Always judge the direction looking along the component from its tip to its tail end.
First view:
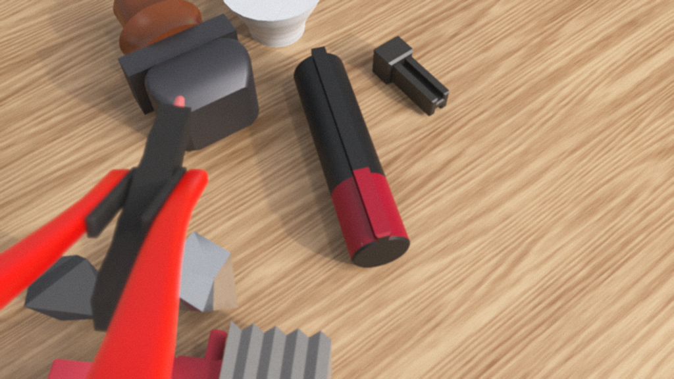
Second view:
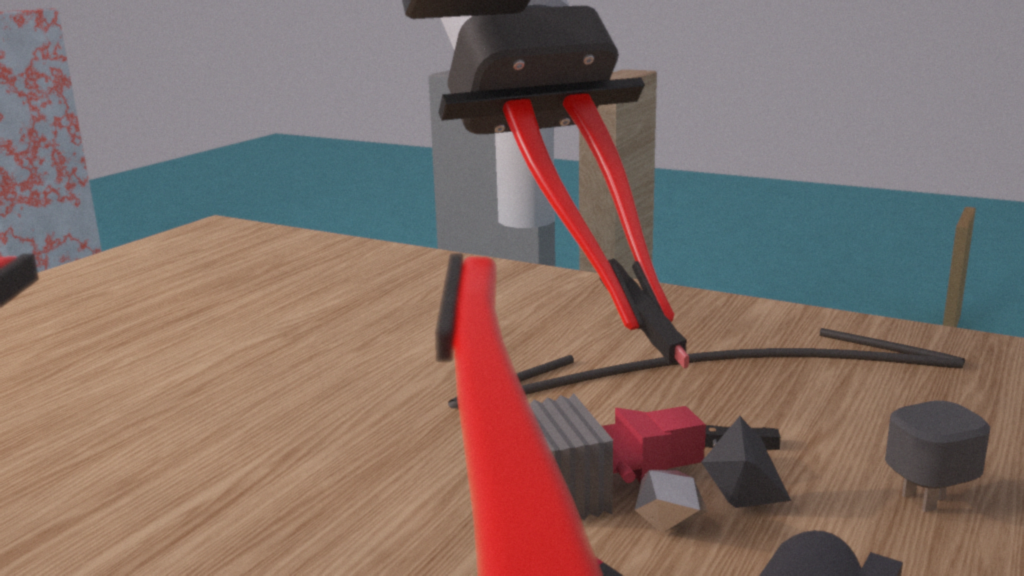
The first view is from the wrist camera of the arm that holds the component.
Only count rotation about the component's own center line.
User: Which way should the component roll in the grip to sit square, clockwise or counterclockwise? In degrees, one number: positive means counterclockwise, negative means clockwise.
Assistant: -10
